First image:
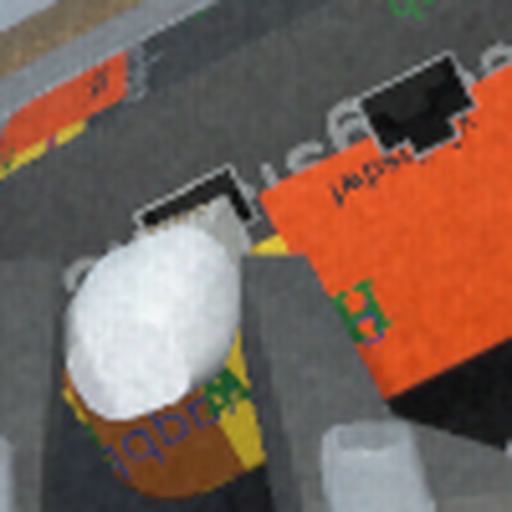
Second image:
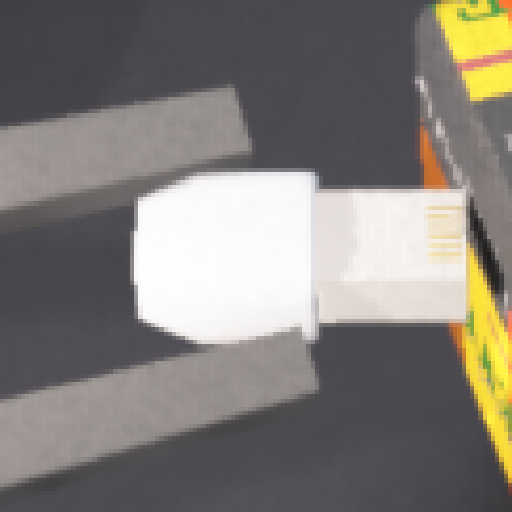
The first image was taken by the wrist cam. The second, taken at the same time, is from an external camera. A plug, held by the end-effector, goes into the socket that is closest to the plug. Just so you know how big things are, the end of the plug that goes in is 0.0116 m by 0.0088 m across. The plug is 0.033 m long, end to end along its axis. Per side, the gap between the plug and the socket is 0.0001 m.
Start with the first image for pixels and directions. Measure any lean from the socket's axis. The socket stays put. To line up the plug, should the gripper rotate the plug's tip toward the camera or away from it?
Rotate the tip 3.4° away from the camera.
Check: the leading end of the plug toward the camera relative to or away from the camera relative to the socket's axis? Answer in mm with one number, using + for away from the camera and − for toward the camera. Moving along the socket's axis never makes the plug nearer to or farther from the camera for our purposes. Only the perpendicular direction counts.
+2
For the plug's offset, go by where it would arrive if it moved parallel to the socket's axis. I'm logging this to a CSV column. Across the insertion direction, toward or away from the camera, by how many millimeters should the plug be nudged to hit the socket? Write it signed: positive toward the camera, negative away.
2
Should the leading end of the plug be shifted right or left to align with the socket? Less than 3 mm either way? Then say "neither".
neither
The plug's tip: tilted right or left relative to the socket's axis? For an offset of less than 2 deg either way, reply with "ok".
right
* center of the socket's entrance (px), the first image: x=196, y=216
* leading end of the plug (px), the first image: x=196, y=237
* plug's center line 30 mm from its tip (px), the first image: x=134, y=358
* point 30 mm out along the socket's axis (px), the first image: x=213, y=306
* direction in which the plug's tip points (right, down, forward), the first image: [0.22, -0.46, 0.86]
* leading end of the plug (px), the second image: x=467, y=255
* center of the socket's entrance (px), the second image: x=486, y=248
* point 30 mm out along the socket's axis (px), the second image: x=196, y=320
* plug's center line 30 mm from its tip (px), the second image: x=167, y=258
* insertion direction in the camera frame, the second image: [0.94, -0.25, 0.22]
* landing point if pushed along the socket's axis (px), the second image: x=483, y=250
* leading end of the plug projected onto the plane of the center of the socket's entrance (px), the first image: x=195, y=232
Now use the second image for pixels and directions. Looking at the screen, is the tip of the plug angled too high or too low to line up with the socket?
Too low
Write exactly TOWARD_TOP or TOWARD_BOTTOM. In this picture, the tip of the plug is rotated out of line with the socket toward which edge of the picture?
TOWARD_BOTTOM
